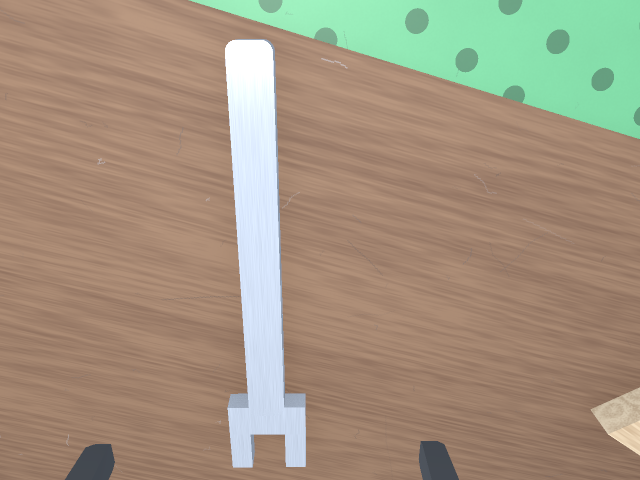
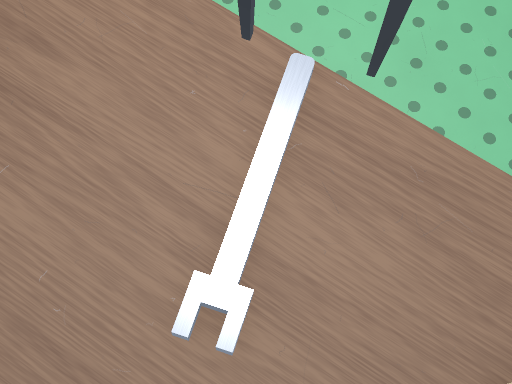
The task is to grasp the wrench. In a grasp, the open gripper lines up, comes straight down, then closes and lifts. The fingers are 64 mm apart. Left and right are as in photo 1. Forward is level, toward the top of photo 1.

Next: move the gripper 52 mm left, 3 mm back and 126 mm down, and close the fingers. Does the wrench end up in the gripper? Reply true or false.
false

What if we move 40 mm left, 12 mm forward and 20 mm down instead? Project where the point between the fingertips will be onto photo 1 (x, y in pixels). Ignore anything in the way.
[104, 348]
